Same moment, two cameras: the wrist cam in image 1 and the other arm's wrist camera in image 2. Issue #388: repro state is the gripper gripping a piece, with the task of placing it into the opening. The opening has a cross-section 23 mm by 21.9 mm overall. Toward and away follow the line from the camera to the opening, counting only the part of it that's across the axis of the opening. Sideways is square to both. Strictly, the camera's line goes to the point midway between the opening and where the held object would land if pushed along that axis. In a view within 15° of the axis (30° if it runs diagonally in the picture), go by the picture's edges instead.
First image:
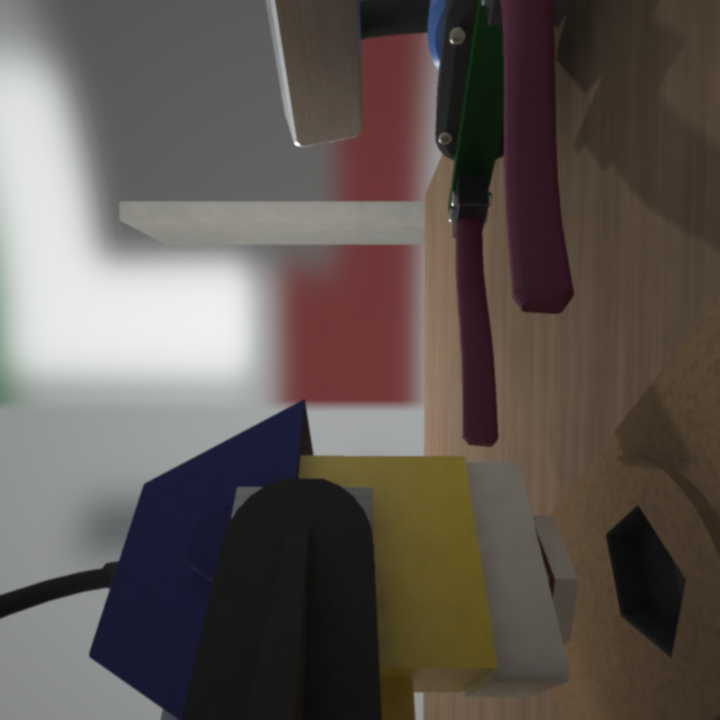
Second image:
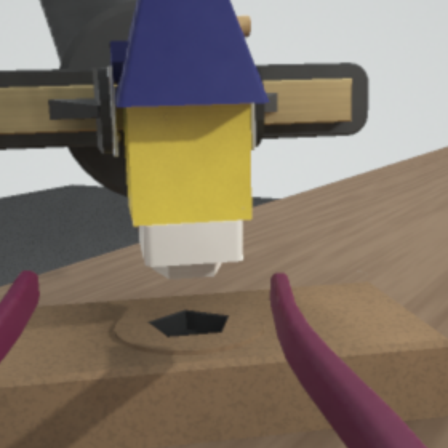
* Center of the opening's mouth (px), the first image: (641, 576)
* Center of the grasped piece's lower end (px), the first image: (554, 576)
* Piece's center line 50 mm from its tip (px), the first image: (279, 575)
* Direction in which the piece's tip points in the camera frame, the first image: [1.00, 0.00, 0.00]
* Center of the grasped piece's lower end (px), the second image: (188, 270)
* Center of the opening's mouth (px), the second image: (190, 323)
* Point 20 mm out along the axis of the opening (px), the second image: (187, 255)
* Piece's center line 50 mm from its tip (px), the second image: (181, 87)
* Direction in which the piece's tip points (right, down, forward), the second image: [0.02, 0.96, 0.26]
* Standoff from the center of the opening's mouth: 15.7 mm
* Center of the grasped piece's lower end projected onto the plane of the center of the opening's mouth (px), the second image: (190, 323)
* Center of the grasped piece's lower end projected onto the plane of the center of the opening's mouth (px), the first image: (640, 576)
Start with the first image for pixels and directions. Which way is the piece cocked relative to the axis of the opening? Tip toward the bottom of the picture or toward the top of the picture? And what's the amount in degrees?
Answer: 0°
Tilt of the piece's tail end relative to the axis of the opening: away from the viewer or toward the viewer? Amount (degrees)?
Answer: 0°
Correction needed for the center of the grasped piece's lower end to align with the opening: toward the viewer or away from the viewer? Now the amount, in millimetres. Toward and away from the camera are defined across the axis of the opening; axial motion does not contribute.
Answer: Toward, 0.1 mm
